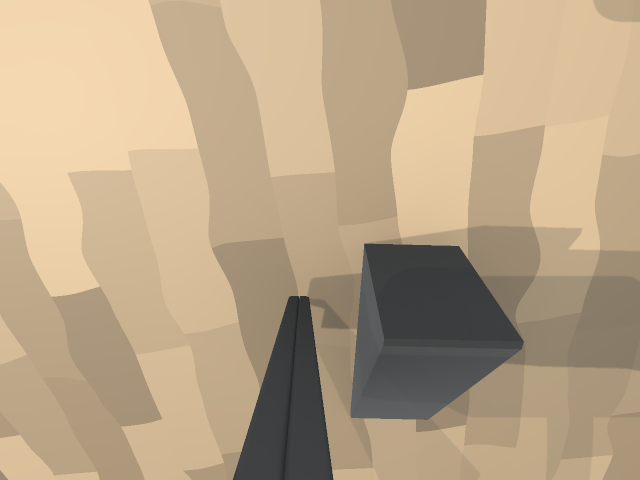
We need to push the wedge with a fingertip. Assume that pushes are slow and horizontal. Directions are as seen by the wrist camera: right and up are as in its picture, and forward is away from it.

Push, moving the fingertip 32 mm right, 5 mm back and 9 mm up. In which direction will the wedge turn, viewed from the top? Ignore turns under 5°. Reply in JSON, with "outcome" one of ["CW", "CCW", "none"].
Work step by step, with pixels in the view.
The push goes from (299, 305) to (406, 277).
In the view, it goes mostly right.
The center of mass is at (411, 343). Projected to the push's height, it's at (405, 325).
The push's line passes above the center of mass.
Pushing right, above the center of mass, turns it clockwise.
Answer: {"outcome": "CW"}
